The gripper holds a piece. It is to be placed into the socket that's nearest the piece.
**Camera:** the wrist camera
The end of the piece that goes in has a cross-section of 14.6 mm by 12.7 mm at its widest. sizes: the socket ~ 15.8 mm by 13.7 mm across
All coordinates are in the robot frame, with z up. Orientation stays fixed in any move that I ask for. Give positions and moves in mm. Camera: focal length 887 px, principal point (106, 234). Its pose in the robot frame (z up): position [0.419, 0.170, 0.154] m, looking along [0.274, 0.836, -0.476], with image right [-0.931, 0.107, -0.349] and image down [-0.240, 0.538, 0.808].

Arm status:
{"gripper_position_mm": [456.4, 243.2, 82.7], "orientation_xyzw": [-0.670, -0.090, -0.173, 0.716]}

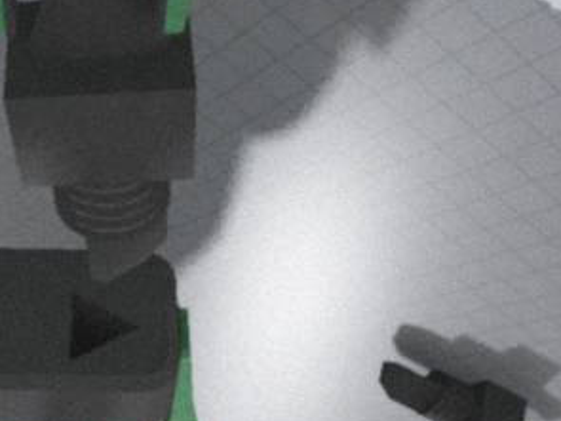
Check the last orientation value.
[-0.670, -0.090, -0.173, 0.716]
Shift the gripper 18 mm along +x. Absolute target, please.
[474.4, 243.2, 82.7]
